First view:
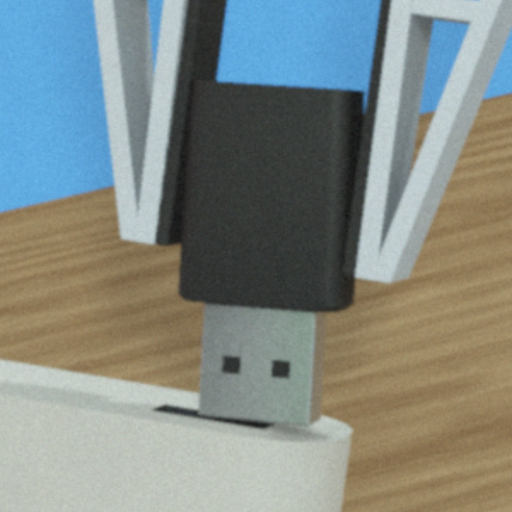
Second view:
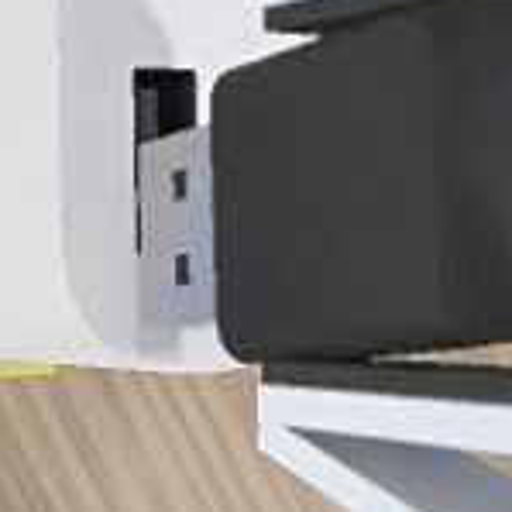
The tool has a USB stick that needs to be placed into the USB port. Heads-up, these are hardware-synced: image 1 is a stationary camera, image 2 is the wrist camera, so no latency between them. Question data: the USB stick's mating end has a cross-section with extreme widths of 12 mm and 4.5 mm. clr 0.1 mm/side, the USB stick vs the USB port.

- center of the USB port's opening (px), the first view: [213, 416]
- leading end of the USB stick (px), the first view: [259, 419]
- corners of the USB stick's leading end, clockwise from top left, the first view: [197, 416], [211, 411], [321, 421], [309, 427]
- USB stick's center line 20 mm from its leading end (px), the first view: [270, 227]
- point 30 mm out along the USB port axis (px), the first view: [252, 132]
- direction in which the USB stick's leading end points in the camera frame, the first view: [-0.06, 1.00, 0.05]
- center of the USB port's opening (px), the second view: [166, 161]
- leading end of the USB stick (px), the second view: [169, 237]
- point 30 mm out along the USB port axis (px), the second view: [439, 132]
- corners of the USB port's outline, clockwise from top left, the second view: [132, 66], [196, 68], [200, 255], [136, 256]
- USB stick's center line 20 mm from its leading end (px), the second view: [337, 201]
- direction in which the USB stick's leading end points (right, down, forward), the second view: [-0.49, 0.07, 0.87]
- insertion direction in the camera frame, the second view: [-0.49, -0.01, 0.87]
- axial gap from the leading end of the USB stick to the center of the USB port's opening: 0.6 mm
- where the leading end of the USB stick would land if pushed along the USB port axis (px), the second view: [165, 237]
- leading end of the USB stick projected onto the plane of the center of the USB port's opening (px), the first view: [258, 424]
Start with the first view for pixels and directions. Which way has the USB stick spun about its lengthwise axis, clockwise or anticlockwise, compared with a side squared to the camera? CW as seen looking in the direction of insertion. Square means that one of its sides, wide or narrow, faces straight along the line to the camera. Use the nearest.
clockwise
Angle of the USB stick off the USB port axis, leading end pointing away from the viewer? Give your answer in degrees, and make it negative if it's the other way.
-1
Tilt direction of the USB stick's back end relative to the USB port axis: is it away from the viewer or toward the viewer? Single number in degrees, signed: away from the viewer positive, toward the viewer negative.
1
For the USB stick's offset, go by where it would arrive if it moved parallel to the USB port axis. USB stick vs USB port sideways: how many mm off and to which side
4.7 mm, right
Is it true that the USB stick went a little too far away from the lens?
No
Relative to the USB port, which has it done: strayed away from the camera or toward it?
toward
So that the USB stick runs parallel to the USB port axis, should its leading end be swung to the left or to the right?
left
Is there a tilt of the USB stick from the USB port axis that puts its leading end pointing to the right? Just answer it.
yes
